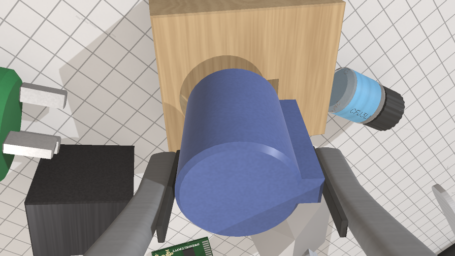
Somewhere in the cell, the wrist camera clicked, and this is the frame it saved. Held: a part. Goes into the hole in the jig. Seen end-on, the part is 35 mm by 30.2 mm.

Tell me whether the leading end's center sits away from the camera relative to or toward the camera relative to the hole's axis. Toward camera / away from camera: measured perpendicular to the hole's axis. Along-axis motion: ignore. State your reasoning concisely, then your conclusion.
Leading end at [233, 109], hole at [223, 96]
Gap along the axis ≈ 16.1 mm
Pushed straight in, it lands at [223, 87]
Its miss has a component of 8.5 px toward the camera
Scale that way ≈ 2.38 px/mm
Offset = 8.5 / 2.38 = 3.6 mm
Answer: Toward
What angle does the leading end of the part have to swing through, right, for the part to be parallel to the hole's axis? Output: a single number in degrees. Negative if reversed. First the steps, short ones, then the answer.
Leading end at [233, 109]
30 mm back along its center line: [237, 169]
If it were straight, that would be at [258, 167]
The difference has a component of 19.8 px left
At about 3.88 px/mm, that's 19.8 / 3.88 = 5.1 mm
Its back end leans asin(5.1 / 30) = 10° that way, so its leading end points right
Answer: -10
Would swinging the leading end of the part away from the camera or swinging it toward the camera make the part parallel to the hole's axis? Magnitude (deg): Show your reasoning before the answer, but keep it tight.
Leading end at [233, 109]
30 mm back along its center line: [237, 169]
If it were straight, that would be at [258, 167]
The difference has a component of 5.4 px toward the camera
At about 2.88 px/mm, that's 5.4 / 2.88 = 1.9 mm
Its back end leans asin(1.9 / 30) = 4° that way, so its leading end points away from the camera
Answer: 4 deg toward
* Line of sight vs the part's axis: 31 deg
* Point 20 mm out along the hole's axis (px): [235, 125]
